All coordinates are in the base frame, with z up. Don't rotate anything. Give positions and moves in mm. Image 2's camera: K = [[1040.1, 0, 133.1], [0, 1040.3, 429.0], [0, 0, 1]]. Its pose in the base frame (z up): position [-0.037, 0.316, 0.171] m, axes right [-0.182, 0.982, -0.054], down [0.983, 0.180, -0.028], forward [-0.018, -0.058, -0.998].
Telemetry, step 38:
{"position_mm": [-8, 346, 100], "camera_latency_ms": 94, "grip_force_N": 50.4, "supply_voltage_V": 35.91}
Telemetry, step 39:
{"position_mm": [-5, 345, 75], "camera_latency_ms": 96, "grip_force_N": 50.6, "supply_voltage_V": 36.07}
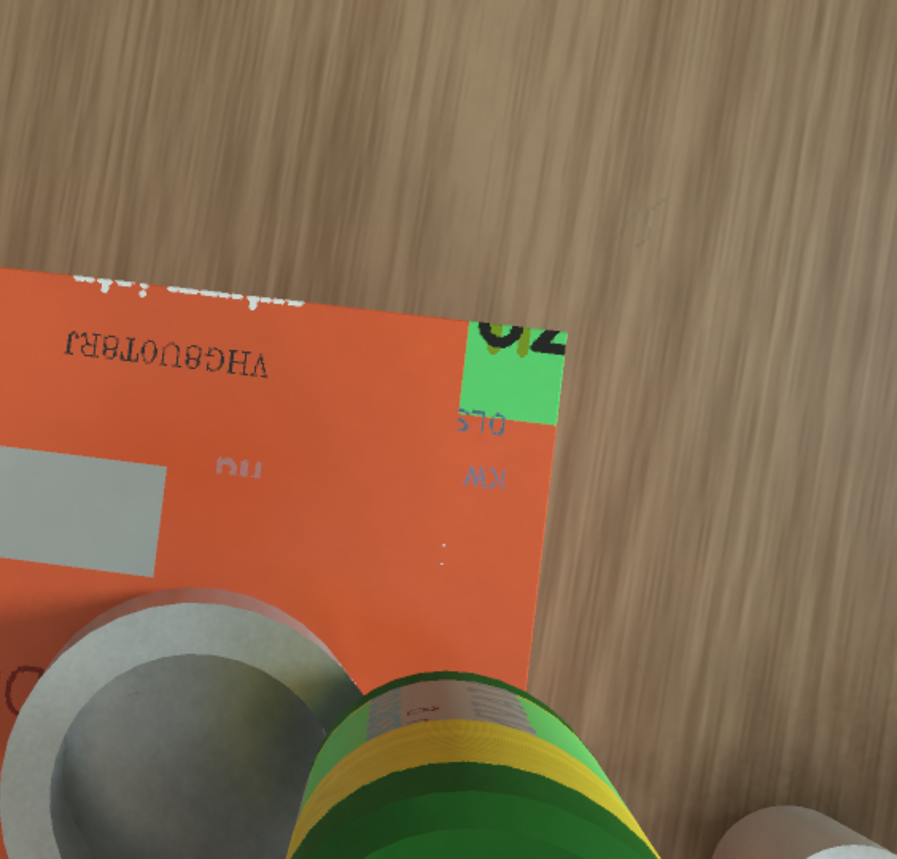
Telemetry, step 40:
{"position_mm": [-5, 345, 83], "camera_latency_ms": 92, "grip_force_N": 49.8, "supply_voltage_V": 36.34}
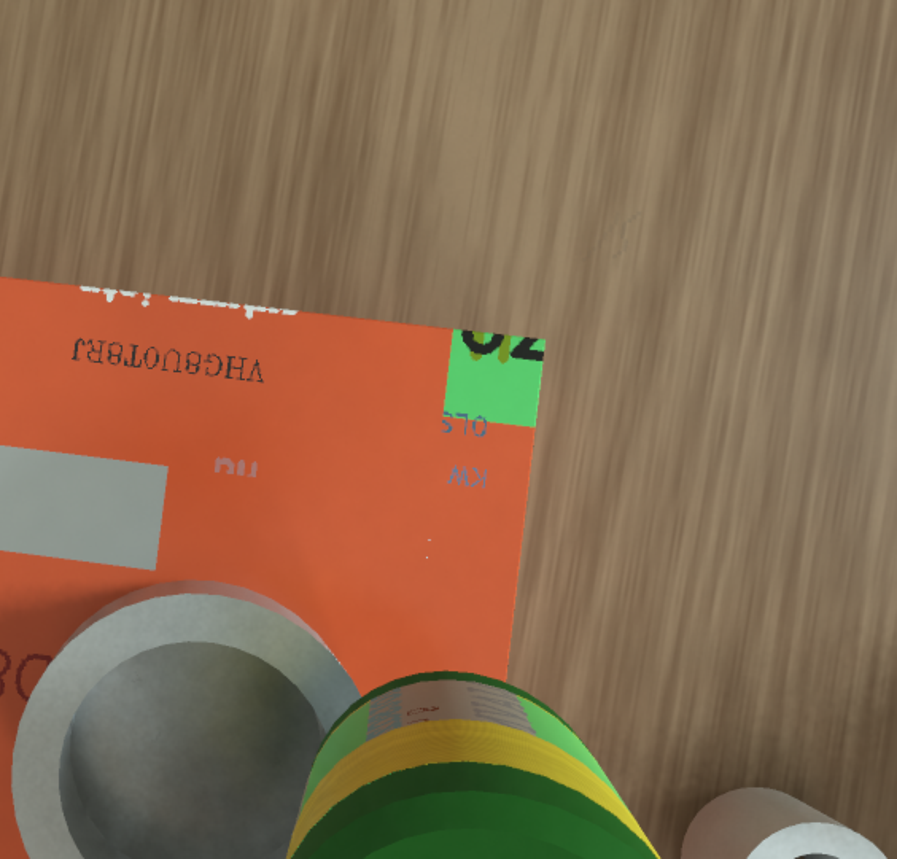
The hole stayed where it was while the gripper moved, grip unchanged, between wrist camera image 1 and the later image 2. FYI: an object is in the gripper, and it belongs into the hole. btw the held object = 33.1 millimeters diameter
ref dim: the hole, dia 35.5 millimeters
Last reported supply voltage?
36.34 V
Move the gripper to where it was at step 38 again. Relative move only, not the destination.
[-3, 1, 17]
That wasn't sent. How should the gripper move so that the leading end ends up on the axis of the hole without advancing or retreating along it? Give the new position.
[1, 316, 83]
